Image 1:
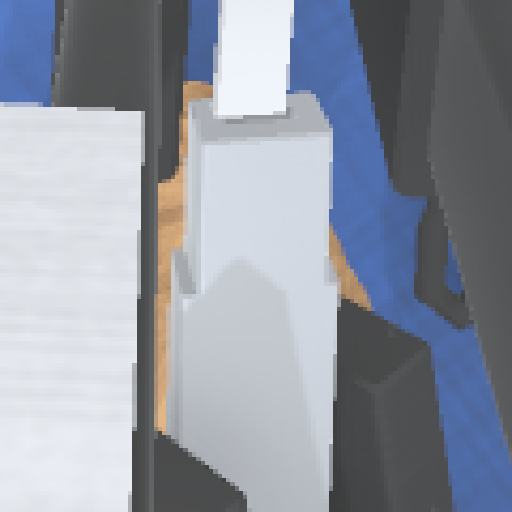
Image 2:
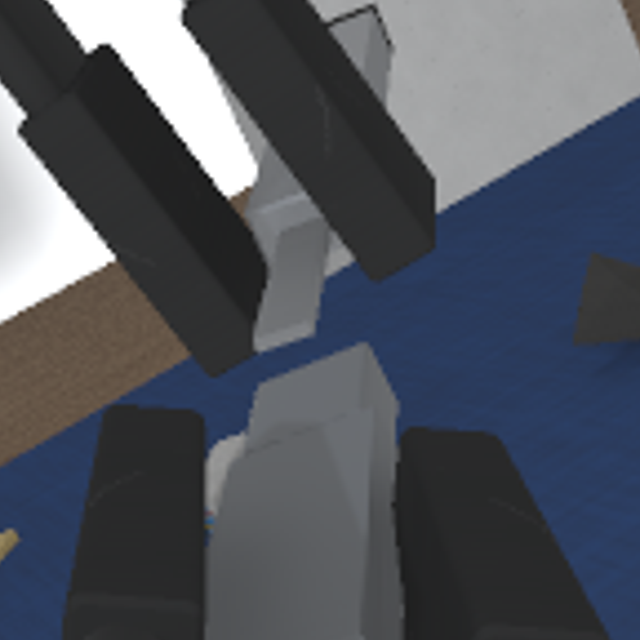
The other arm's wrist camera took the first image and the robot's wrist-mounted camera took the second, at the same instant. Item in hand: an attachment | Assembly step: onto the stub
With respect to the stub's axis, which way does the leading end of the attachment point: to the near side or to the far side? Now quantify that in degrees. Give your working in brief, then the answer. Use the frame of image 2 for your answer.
If it were straight, the attachment would be seen about 28° from end-on
It's seen about 25° from end-on
Its tail end leans 28 - 25 = 3° to the near side, so its leading end points to the far side
So: 3° to the far side

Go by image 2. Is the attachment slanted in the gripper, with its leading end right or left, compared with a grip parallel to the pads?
Right

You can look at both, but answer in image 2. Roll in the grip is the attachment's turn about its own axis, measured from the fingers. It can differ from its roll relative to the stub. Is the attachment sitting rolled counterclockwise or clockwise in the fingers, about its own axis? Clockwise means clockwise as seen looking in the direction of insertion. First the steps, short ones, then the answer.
Across its leading end, its midline runs from x=272, y=415 to x=383, y=372
Square in the fingers, that would run from x=266, y=386 to x=388, y=402
So it's rolled about 31° counterclockwise
So: Counterclockwise

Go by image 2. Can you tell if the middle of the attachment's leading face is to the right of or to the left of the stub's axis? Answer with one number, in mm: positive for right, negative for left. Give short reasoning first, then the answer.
Leading end at x=327, y=394, stub at x=282, y=337
Gap along the axis ≈ 4.1 mm
Pushed straight on, it lands at x=329, y=374
Its miss has a component of 53.1 px right
Scale that way ≈ 10.12 px/mm
Offset = 53.1 / 10.12 = 5.2 mm
So: 5.2

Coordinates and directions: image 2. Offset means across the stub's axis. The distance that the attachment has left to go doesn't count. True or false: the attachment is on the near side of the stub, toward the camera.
False
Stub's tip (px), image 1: x=248, y=110
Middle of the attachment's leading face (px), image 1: x=259, y=115
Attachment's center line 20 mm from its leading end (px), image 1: x=252, y=315
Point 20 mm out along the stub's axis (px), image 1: x=231, y=314
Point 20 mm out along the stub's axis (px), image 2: x=261, y=436
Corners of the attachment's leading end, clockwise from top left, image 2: x=255, y=384, x=367, y=340, x=399, y=404, x=288, y=446
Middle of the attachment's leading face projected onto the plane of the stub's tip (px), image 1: x=262, y=73
